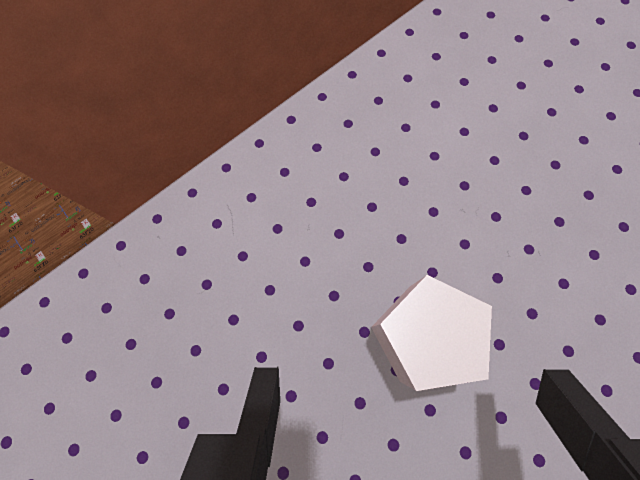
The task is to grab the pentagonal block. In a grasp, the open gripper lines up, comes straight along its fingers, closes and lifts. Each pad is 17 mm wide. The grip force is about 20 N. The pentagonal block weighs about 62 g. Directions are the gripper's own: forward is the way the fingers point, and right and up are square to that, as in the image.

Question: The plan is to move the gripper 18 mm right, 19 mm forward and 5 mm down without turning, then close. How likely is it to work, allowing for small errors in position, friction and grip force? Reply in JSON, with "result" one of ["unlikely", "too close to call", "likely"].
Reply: {"result": "too close to call"}

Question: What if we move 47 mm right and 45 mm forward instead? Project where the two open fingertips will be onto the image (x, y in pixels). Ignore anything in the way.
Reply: (385, 321) and (589, 322)

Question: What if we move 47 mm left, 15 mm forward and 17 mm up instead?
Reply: (168, 324) and (411, 325)
